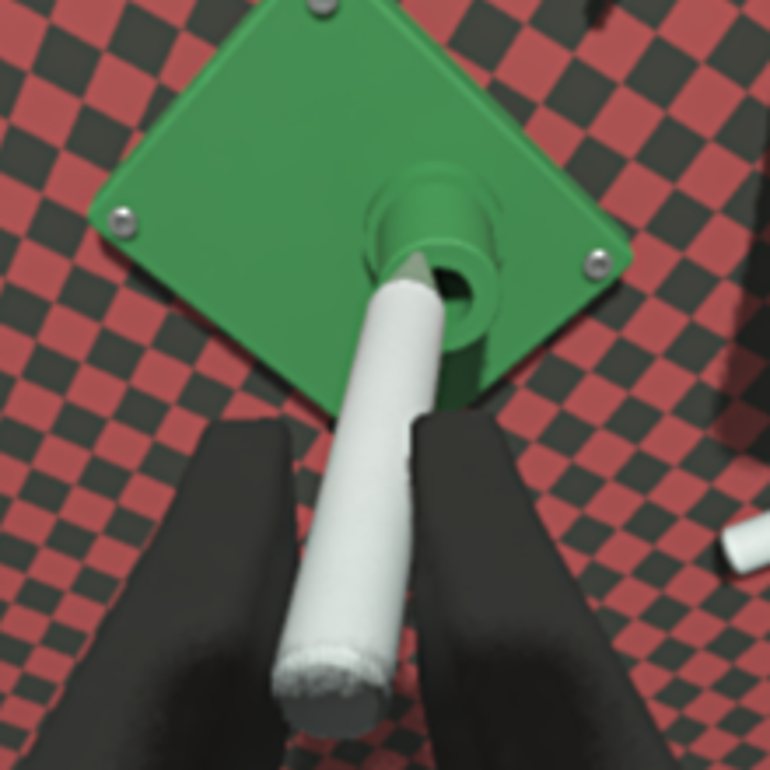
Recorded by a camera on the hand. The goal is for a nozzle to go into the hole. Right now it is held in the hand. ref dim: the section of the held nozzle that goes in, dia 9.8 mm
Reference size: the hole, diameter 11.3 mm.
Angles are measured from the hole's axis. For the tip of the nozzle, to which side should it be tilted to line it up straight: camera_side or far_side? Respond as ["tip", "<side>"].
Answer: ["tip", "camera_side"]
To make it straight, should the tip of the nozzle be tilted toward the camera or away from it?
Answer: The tip should be tilted 6° toward the camera.
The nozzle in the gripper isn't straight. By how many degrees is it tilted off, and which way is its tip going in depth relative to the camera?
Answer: 6°, tip away from the camera
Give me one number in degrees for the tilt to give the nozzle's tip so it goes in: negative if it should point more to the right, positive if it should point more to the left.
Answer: +5°
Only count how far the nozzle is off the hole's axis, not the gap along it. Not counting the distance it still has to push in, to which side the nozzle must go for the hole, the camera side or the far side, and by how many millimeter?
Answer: To the far side, 15.0 mm.
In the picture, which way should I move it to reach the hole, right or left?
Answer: right
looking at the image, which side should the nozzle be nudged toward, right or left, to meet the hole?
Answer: right
